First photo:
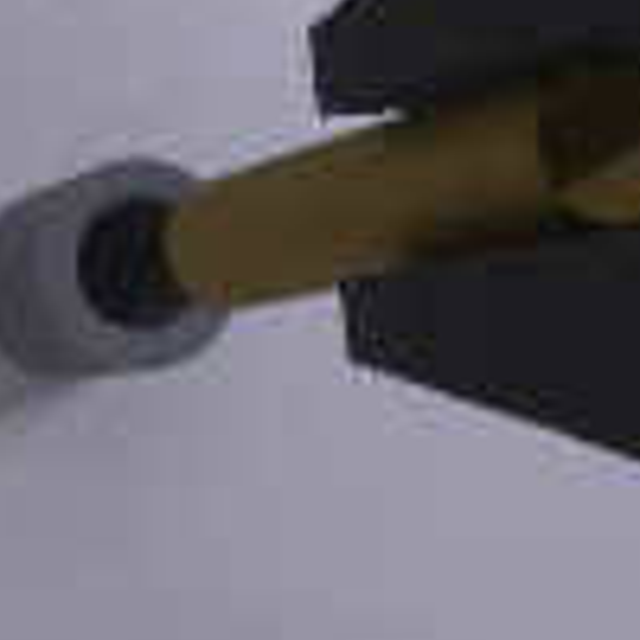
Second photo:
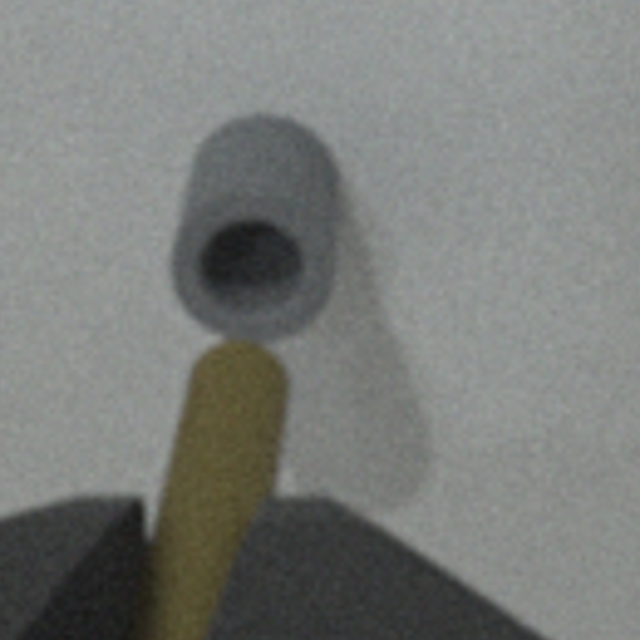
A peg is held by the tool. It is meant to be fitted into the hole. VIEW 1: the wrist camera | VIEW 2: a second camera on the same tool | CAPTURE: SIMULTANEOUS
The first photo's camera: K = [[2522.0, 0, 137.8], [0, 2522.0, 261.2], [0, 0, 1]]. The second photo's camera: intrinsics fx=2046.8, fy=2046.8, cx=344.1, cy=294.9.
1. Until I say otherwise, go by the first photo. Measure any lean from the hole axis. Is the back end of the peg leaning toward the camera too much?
No
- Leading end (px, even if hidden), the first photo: [226, 244]
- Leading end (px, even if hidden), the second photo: [239, 383]
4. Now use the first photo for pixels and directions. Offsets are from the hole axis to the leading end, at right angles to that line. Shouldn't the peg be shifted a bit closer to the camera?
No
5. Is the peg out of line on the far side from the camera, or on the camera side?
On the camera side, 1 mm.
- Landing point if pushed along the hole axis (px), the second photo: [254, 277]
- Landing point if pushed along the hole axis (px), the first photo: [131, 267]
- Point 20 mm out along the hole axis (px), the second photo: [235, 390]
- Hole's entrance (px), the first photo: [141, 264]
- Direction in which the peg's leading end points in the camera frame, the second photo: [0.03, -0.39, 0.92]
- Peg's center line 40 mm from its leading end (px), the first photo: [603, 143]
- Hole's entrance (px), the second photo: [252, 269]
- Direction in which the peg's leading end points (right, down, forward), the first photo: [-0.34, 0.09, 0.94]
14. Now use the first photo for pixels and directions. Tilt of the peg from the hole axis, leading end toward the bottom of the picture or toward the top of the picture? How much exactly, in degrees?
0°
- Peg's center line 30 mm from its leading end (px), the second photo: [198, 605]
